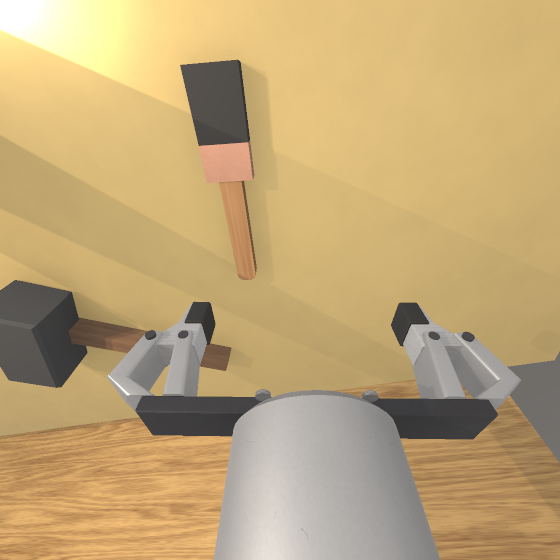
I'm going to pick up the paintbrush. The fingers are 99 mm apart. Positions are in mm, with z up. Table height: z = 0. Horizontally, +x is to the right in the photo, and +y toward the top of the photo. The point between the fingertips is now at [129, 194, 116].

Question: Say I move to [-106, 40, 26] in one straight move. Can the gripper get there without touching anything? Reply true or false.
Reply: false

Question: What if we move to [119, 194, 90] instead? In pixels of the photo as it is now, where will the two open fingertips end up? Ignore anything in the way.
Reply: [206, 284] and [363, 284]

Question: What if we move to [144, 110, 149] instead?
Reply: [245, 443] and [399, 445]
